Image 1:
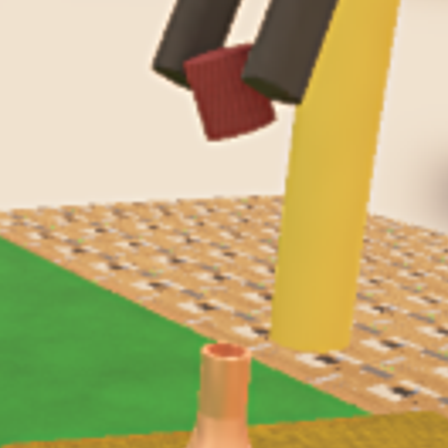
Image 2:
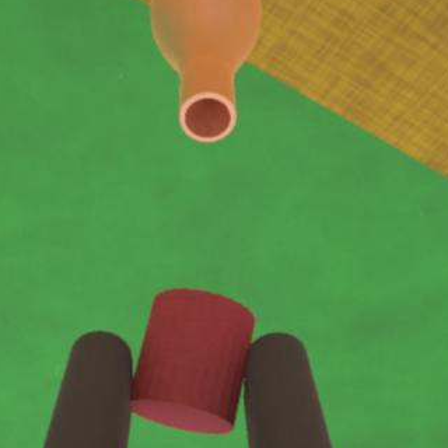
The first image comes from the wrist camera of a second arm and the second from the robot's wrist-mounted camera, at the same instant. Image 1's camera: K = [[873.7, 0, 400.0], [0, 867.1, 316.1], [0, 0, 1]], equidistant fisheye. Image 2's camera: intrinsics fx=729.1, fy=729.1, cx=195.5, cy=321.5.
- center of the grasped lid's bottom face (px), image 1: [241, 128]
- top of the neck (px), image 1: [226, 350]
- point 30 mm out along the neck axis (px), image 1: [236, 240]
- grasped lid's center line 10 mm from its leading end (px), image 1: [230, 90]
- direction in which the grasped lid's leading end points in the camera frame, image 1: [0.22, 0.87, 0.45]
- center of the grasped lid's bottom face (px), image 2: [204, 311]
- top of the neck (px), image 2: [207, 118]
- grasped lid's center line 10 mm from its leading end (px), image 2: [192, 363]
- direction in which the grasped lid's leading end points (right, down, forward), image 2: [0.21, -0.91, 0.35]
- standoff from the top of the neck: 58.9 mm
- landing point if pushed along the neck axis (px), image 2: [202, 122]
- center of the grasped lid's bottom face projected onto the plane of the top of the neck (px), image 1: [220, 350]
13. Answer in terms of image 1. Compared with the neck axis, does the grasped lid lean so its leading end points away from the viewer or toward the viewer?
away
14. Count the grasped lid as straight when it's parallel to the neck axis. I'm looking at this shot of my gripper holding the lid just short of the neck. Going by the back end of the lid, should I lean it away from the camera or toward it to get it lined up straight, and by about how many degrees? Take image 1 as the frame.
Away from the camera, 8°
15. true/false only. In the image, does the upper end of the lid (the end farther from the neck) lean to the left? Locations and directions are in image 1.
true
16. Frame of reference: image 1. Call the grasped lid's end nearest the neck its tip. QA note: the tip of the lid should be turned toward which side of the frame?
Left
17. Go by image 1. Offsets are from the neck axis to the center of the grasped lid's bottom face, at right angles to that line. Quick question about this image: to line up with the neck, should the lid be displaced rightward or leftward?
It should be displaced rightward.
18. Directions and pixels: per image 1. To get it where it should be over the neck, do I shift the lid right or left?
right
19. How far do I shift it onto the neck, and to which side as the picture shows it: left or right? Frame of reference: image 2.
1.2 mm to the right
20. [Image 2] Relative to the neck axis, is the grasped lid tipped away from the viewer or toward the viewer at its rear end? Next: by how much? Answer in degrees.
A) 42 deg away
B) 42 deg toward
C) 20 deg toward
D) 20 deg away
D
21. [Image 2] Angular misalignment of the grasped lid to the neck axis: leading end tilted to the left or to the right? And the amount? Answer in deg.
13 deg right
